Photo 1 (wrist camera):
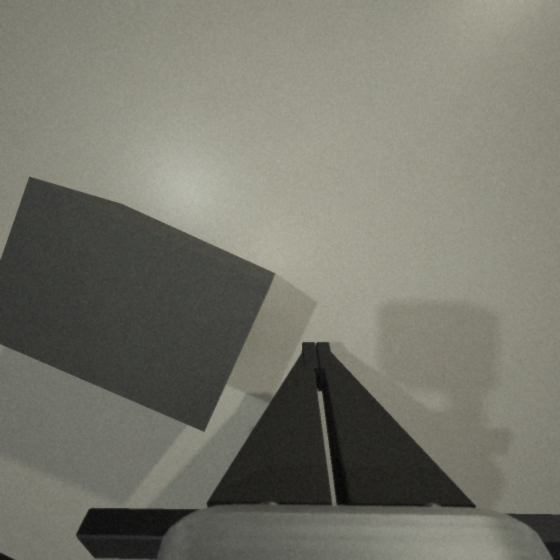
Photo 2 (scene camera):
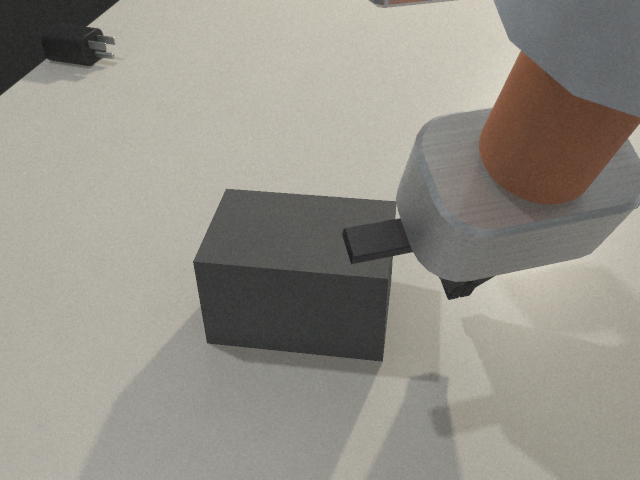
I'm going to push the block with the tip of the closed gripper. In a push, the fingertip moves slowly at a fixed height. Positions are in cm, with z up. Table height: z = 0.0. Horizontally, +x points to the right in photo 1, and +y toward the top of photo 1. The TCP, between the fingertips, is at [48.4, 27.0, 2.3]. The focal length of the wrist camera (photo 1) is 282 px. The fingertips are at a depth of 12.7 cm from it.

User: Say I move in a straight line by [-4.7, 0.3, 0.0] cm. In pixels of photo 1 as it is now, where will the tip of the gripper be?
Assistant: [209, 345]

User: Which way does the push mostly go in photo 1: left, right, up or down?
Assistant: left

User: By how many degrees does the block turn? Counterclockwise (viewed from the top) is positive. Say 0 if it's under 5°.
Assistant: -22

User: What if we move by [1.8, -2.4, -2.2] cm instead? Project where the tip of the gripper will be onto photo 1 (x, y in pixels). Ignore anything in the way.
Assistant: [343, 383]

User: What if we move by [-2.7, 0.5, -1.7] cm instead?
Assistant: [258, 331]

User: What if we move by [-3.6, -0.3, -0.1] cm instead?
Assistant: [235, 359]

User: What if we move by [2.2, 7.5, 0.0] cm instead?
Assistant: [368, 181]
